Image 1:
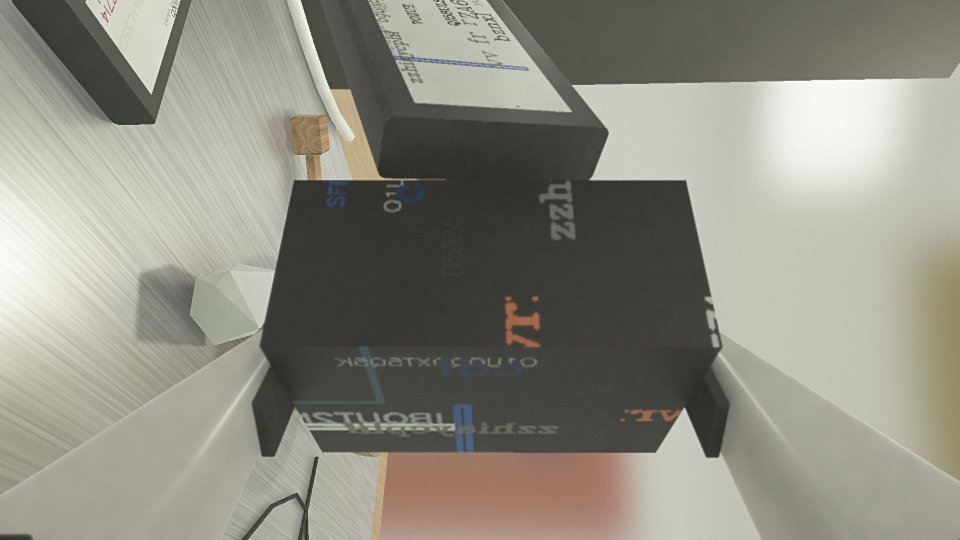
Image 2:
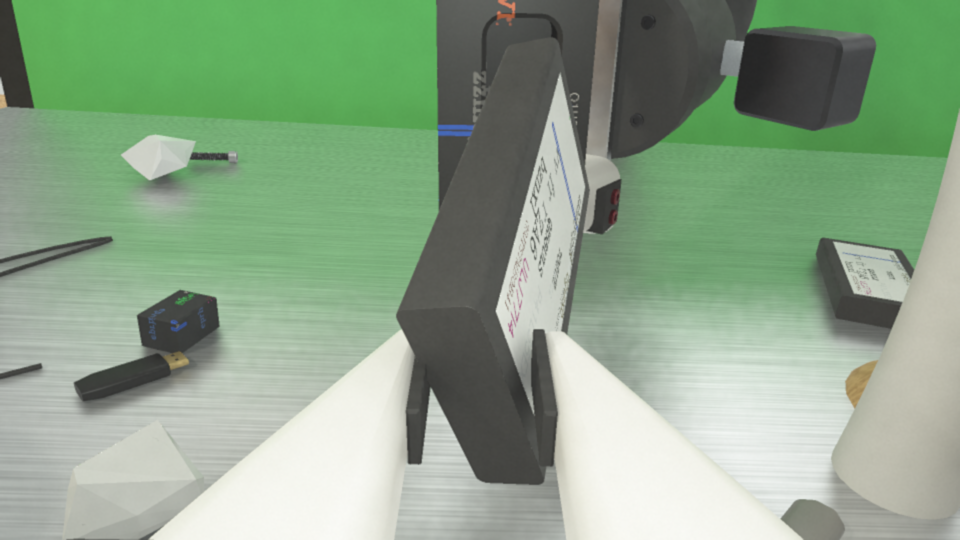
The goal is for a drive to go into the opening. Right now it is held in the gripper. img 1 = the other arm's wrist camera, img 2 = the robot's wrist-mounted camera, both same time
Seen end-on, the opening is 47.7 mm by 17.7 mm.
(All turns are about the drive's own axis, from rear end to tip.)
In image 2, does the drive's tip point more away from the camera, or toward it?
Away
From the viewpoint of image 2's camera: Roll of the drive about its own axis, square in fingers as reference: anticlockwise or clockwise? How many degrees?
Anticlockwise, 17 degrees
